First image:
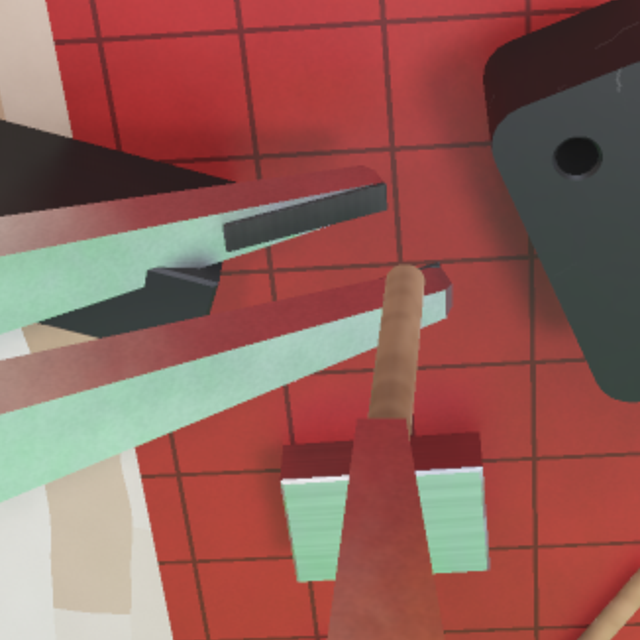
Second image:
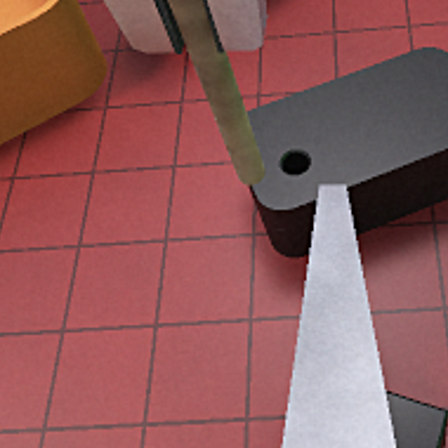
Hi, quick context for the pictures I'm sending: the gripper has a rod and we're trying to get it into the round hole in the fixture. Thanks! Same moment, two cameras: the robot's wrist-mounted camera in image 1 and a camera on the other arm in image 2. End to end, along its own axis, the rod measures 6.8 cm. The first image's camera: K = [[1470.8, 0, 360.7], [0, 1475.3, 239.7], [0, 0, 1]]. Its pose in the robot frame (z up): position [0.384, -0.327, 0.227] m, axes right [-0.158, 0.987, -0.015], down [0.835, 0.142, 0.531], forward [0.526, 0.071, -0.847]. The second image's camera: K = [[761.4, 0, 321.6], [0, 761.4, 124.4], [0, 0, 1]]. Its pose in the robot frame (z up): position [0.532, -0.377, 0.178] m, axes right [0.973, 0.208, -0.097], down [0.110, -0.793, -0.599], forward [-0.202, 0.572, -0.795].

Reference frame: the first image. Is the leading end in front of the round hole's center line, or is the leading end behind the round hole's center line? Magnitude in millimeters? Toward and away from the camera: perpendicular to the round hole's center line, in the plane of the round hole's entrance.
5.7 mm in front
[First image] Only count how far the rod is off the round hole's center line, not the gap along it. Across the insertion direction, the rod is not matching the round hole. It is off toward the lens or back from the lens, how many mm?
Toward the lens, 5.7 mm.
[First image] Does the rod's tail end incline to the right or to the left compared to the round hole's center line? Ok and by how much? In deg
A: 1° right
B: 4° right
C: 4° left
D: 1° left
C
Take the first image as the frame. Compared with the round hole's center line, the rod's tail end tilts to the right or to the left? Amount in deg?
4° left
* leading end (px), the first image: [405, 279]
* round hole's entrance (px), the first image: [577, 158]
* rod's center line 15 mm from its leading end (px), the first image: [398, 344]
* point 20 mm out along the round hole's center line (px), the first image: [592, 225]
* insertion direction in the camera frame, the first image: [0.02, -0.53, 0.85]
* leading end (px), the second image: [251, 173]
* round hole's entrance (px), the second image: [295, 162]
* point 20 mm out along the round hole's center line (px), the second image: [284, 112]
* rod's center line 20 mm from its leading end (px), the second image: [230, 114]
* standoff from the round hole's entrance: 36.7 mm
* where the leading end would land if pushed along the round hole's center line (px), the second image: [279, 263]
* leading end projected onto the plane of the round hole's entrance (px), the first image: [403, 148]
